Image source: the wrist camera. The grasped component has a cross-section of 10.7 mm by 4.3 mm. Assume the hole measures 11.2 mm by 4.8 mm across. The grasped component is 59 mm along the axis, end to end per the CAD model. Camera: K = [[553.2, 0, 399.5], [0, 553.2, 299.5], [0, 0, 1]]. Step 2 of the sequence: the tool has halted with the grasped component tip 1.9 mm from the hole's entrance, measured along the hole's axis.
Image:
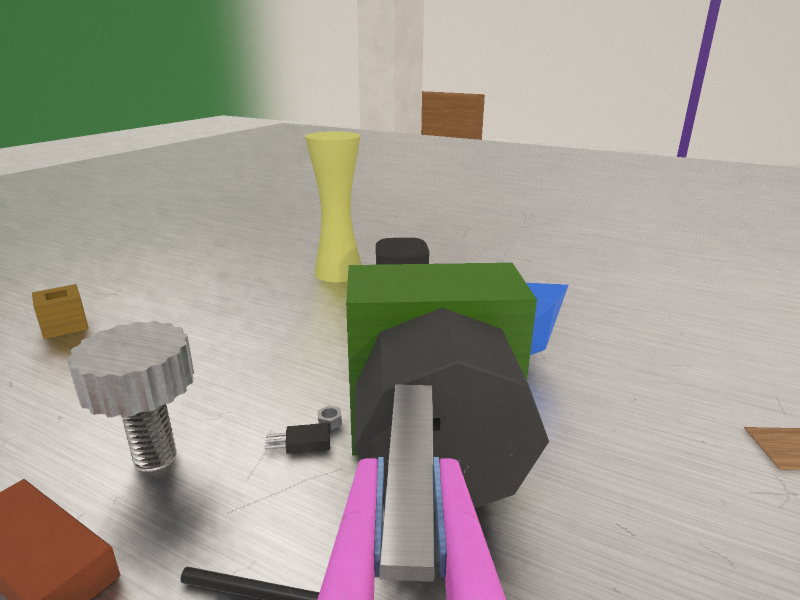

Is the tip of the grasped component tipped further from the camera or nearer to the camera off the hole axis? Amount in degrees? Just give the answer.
1.5 deg nearer
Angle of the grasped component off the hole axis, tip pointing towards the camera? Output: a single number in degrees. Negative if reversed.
1.5
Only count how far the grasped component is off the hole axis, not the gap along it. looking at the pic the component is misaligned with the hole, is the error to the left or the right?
to the left
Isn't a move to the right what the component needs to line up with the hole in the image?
Yes
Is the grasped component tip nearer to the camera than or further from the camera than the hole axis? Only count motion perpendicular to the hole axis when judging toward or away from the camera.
Nearer
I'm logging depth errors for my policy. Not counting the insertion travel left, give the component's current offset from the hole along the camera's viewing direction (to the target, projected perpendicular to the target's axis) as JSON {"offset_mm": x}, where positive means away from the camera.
{"offset_mm": -14.0}
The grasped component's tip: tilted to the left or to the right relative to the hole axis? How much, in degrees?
6.3 deg right
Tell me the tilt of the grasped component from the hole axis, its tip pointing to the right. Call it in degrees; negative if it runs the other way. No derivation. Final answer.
6.3
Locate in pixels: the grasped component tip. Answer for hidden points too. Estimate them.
[413, 391]
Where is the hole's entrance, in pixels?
[422, 424]
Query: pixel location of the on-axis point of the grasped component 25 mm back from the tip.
[411, 452]
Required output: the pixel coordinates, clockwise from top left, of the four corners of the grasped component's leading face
[395, 384], [432, 385], [432, 397], [395, 396]
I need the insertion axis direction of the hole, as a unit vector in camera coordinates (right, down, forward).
[-0.06, -0.43, 0.90]
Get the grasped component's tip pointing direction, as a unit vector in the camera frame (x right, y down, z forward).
[0.05, -0.46, 0.89]
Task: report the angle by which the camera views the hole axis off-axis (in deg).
38.4
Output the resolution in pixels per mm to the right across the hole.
3.3
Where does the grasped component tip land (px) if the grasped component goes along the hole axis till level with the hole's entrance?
[413, 387]
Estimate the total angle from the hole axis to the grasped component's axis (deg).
6.5
